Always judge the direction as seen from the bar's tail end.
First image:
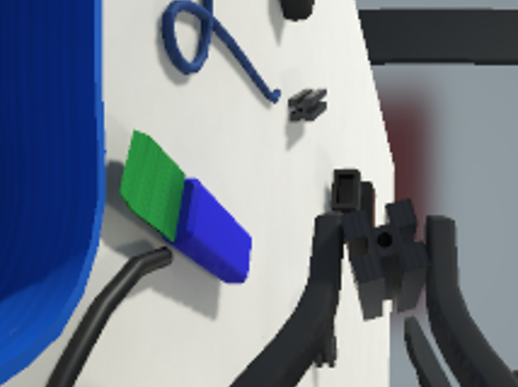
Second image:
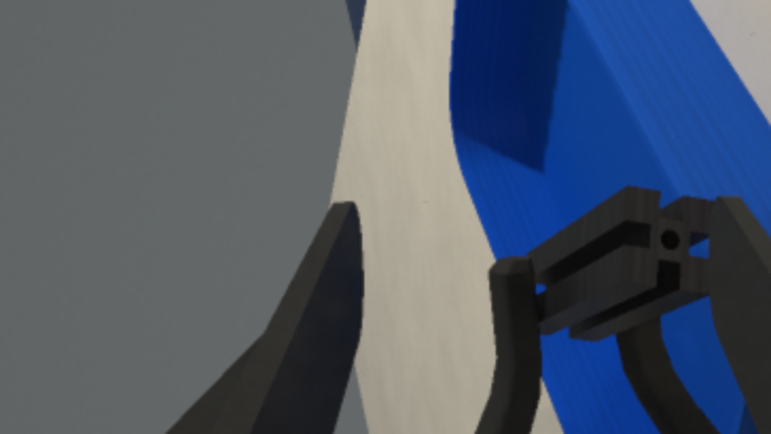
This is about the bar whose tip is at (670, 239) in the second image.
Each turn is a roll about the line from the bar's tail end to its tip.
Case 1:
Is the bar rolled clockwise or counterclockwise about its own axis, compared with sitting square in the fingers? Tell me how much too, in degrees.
16° counterclockwise
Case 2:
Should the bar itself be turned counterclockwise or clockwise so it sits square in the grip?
clockwise
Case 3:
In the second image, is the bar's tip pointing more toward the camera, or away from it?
toward
